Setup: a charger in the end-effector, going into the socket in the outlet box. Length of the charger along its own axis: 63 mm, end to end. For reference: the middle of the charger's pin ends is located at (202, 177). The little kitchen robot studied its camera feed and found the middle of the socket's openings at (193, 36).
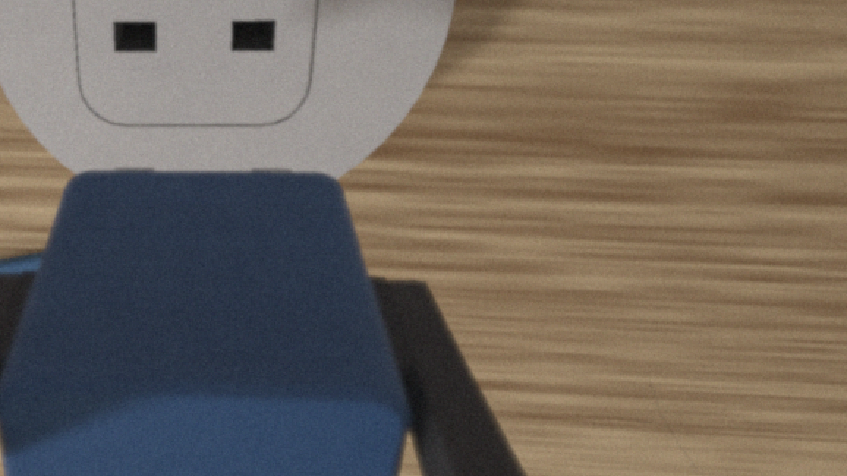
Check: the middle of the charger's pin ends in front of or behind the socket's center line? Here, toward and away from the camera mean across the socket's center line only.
Behind

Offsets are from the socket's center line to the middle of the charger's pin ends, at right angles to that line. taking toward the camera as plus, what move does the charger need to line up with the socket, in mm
+13.8 mm

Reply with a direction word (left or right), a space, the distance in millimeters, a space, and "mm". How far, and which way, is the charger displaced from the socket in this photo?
right 2.2 mm

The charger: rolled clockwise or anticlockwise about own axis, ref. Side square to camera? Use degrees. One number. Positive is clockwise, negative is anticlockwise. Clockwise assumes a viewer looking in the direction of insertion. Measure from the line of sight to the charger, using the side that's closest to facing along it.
0

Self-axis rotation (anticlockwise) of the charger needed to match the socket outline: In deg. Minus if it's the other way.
0

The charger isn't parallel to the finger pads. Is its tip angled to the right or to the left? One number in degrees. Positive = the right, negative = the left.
0
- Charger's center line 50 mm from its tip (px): (198, 375)
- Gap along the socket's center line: 31.4 mm
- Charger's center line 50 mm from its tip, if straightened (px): (199, 375)
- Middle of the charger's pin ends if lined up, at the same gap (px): (190, 96)
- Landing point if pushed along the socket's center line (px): (203, 106)
